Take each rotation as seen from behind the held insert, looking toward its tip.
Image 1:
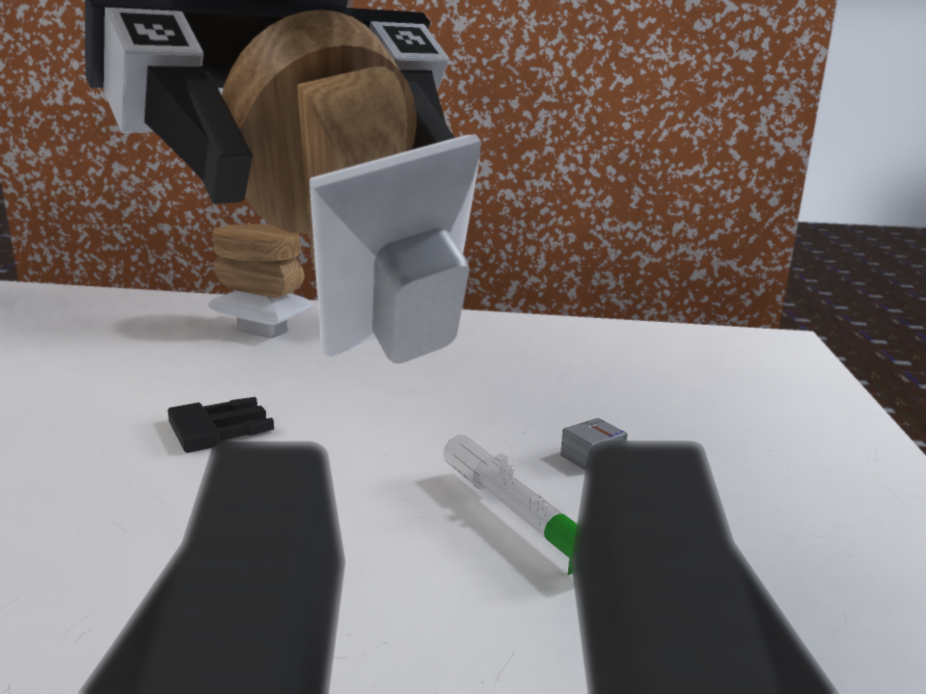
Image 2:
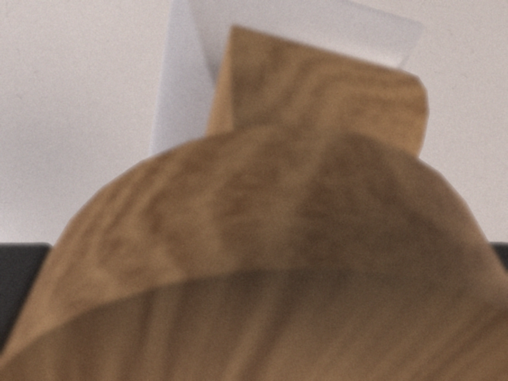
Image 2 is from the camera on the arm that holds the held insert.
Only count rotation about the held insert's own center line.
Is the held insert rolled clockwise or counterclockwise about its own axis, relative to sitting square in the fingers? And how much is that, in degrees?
Clockwise, 15 deg
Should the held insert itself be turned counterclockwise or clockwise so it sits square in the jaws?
Counterclockwise
